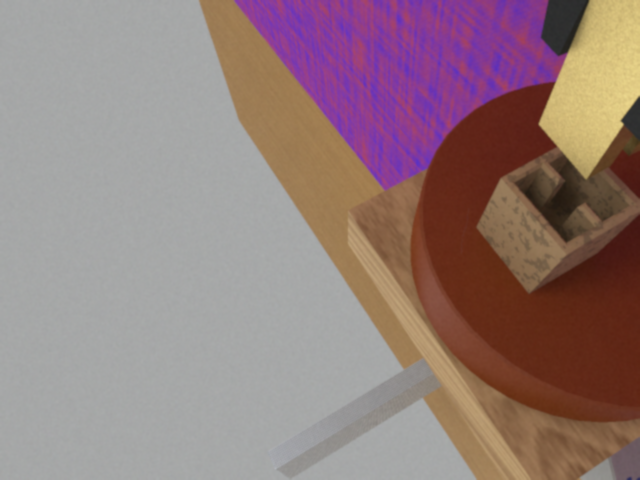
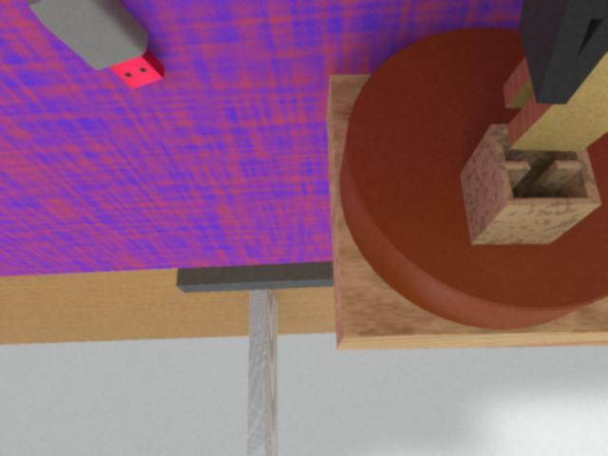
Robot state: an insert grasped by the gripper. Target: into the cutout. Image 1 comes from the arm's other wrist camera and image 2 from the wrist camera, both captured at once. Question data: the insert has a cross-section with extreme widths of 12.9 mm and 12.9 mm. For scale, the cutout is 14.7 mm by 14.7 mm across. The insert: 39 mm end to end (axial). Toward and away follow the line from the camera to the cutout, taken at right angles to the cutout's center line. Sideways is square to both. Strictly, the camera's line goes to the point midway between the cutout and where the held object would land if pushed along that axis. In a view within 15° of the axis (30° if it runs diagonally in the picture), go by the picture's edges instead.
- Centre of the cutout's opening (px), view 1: (572, 192)
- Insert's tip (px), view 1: (594, 133)
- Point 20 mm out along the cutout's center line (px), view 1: (624, 124)
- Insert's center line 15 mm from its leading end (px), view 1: (628, 76)
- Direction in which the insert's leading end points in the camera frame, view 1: [0.16, 0.35, 0.92]
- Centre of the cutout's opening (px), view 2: (544, 163)
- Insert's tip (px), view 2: (541, 117)
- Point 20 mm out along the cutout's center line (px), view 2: (602, 99)
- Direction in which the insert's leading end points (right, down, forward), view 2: [-0.02, 0.26, 0.97]
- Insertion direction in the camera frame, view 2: [-0.01, 0.38, 0.93]
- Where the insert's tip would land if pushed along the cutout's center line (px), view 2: (518, 147)
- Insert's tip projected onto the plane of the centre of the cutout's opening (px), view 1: (571, 165)

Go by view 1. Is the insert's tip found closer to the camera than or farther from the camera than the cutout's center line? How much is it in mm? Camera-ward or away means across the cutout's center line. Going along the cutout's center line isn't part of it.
Farther, 5 mm

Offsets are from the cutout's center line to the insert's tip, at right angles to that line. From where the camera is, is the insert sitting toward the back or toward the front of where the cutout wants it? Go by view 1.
back

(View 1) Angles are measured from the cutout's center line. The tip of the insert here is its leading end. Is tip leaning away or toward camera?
away

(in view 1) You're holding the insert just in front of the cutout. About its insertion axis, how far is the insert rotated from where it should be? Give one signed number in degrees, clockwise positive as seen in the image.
+3°

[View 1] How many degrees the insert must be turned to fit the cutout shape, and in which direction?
3° counterclockwise

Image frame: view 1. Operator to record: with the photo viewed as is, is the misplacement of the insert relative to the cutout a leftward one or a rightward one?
Leftward

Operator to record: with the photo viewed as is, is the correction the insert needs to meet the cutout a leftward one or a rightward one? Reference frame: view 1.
Rightward
